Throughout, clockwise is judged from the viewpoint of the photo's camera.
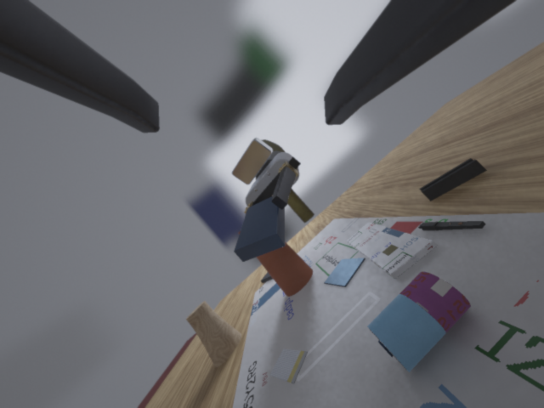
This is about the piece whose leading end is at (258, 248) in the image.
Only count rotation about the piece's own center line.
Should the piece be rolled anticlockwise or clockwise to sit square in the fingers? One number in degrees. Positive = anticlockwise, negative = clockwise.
21.9
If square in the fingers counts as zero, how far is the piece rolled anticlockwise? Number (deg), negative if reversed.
-21.9
